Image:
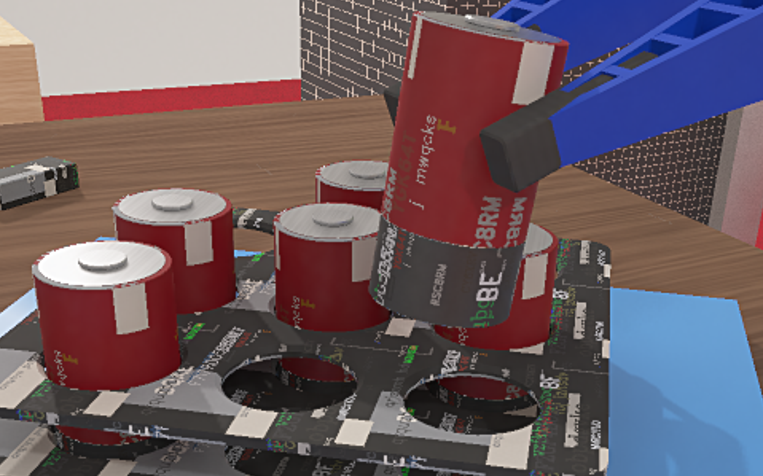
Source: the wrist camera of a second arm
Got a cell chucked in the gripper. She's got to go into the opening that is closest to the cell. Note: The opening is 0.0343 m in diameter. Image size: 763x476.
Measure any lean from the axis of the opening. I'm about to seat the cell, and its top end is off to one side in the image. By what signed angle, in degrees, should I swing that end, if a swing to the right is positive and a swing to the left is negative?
-7.4°

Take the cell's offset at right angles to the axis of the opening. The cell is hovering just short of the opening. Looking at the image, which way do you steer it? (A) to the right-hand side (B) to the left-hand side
A

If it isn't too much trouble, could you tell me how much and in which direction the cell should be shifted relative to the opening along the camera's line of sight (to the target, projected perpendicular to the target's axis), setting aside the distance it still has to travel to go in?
5.2 mm away from the camera

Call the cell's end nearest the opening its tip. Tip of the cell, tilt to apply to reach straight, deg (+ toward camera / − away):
-4.1°

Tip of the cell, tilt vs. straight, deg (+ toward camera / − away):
4.1°
